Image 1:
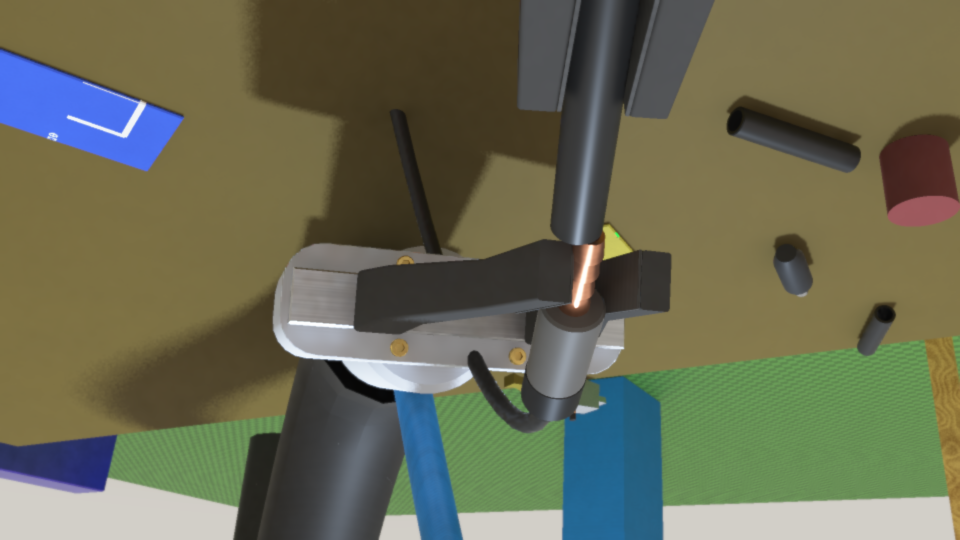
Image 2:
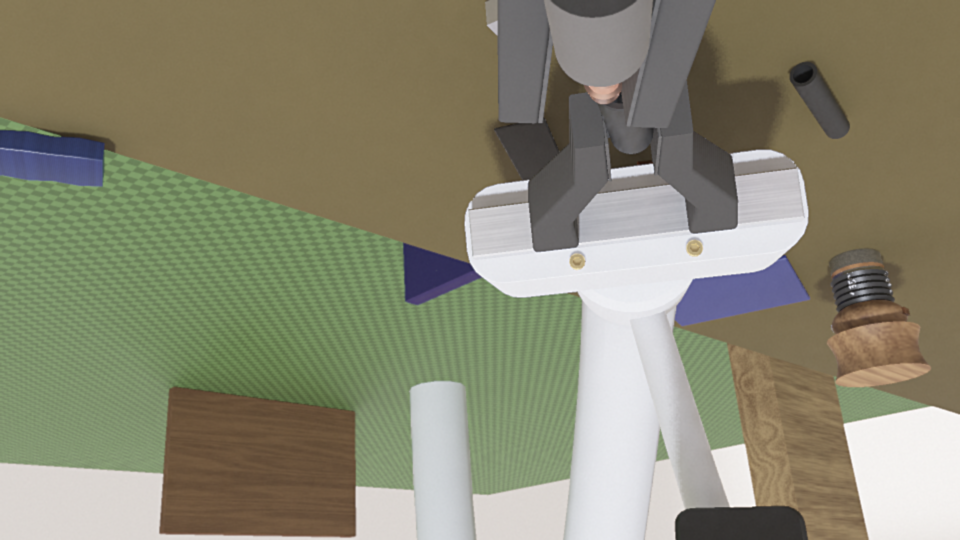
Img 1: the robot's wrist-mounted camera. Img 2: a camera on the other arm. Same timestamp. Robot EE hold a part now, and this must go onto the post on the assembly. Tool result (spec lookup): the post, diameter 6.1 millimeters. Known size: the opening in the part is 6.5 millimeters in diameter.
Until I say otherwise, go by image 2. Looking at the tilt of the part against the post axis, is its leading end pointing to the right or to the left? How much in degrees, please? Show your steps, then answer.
Leading end at (620, 82)
30 mm back along its center line: (628, 119)
If it were straight, that would be at (621, 133)
The difference has a component of 8.1 px to the right
At about 5.42 px/mm, that's 8.1 / 5.42 = 1.5 mm
Its back end leans asin(1.5 / 30) = 3° that way, so its leading end points to the left
=> Left, 3°
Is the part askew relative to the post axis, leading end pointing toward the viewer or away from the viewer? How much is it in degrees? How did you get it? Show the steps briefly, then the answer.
Leading end at (620, 82)
30 mm back along its center line: (628, 119)
If it were straight, that would be at (621, 133)
The difference has a component of 13.9 px away from the viewer
At about 5.22 px/mm, that's 13.9 / 5.22 = 2.7 mm
Its back end leans asin(2.7 / 30) = 5° that way, so its leading end points toward the viewer
=> Toward, 5°
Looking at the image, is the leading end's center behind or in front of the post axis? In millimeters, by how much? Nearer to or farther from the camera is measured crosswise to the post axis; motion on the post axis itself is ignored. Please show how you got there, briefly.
Image 2: leading end at (620, 82), post at (604, 89)
Image 1: leading end at (576, 227), post at (591, 234)
Let g be the gap along the axis, d the offset away from image 2's camera, and s the offset to the right in image 2
s ≈ 2.5 mm
In image 2 it looks -0.8 mm out along the axis: 0.31 g - 0.95 d + 0.03 s = -0.8
In image 1 it looks 0.5 mm out along the axis: 0.68 g + 0.7 d - 0.23 s = 0.5
Solving: g = 0.5 mm, d = 1.1 mm
=> Behind, 1.1 mm
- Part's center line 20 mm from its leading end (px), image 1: (588, 131)
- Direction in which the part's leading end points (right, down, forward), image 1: [-0.01, 0.69, 0.73]
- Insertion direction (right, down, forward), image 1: [-0.07, 0.62, 0.78]
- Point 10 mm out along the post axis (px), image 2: (605, 108)
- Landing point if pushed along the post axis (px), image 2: (620, 81)
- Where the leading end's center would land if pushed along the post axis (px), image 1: (575, 229)
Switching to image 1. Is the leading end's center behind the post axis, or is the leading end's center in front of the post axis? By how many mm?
Behind, 0.3 mm
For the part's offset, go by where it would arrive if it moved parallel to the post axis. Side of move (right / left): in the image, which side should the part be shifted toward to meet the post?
Right
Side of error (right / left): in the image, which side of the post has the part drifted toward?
Left
